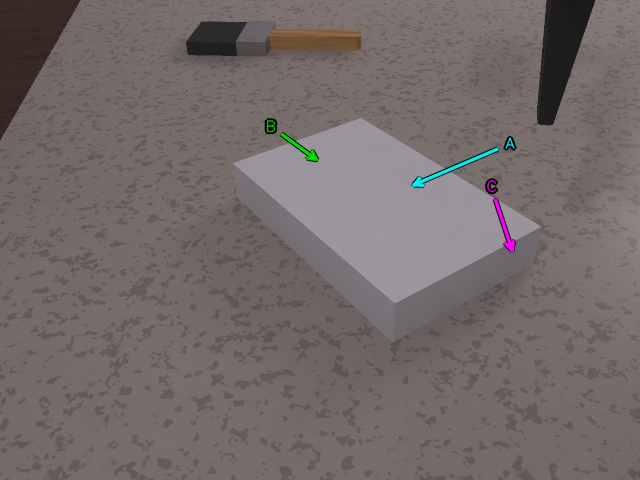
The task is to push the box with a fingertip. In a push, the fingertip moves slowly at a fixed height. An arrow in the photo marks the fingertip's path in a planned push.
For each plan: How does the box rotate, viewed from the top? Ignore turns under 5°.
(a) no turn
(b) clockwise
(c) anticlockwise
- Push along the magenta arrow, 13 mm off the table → b
